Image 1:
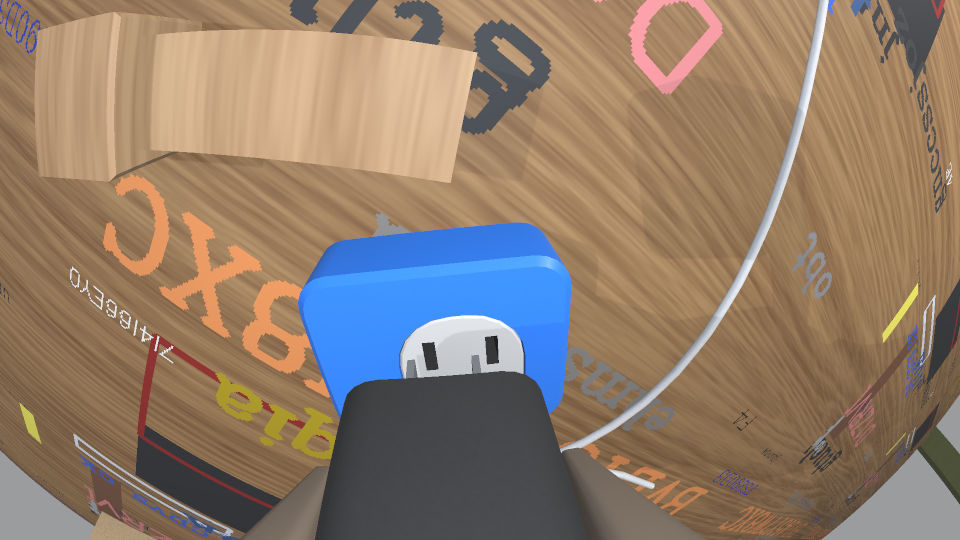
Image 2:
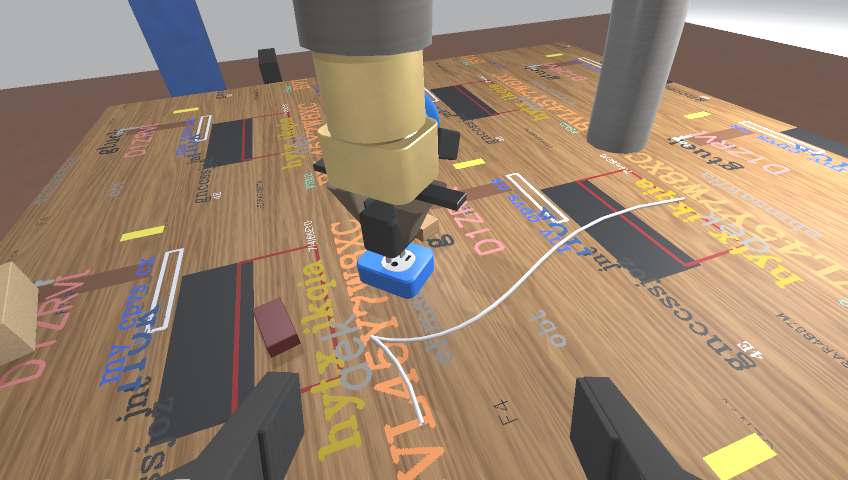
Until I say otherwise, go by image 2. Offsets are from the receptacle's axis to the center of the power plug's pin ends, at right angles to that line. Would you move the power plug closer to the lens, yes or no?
Yes
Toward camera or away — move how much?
1 mm toward the camera.
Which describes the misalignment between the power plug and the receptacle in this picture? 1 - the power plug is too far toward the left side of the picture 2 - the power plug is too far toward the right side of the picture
1
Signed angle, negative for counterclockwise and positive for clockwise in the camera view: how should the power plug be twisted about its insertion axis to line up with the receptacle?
-2°
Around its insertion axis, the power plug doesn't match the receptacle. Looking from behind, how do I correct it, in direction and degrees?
Counter-clockwise by 2°
